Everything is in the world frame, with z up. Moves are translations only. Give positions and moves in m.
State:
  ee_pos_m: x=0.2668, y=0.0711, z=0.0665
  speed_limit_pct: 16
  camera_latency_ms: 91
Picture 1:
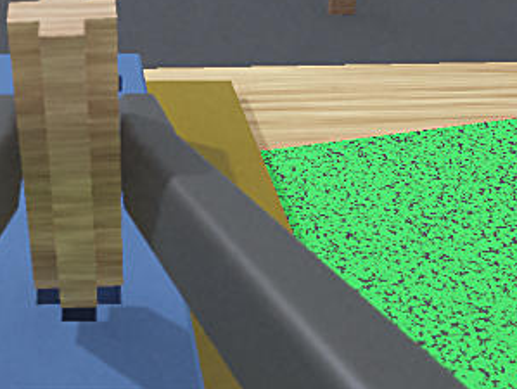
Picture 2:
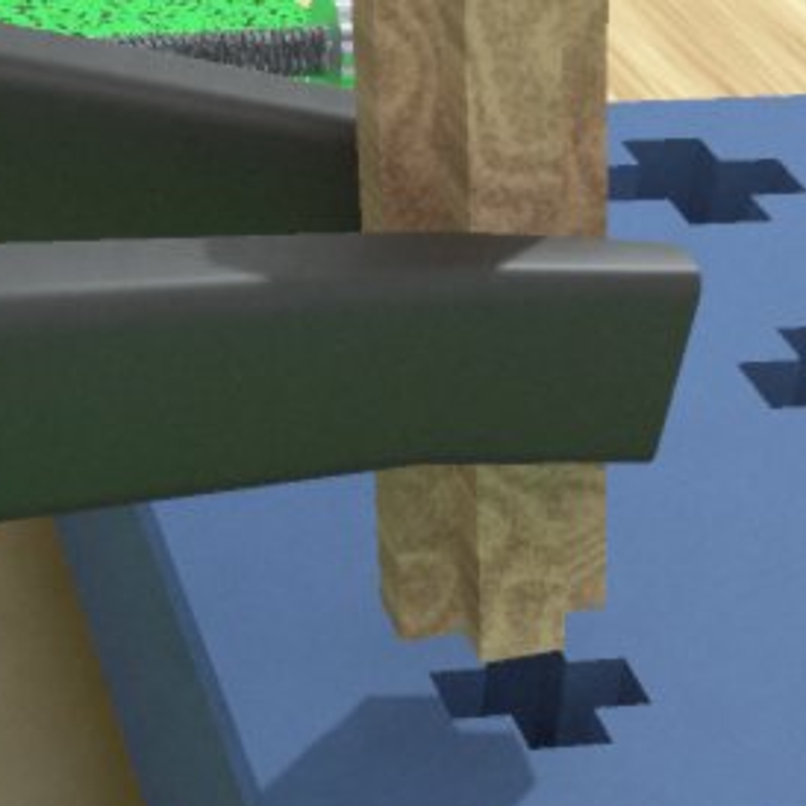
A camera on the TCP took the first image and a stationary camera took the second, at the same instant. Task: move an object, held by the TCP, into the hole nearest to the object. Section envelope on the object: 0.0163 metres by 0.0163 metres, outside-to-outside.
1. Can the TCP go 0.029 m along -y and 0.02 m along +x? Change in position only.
x=0.0200, y=-0.0290, z=0.0000
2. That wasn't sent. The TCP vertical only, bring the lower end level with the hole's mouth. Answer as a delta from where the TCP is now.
x=0.0000, y=0.0000, z=-0.0083
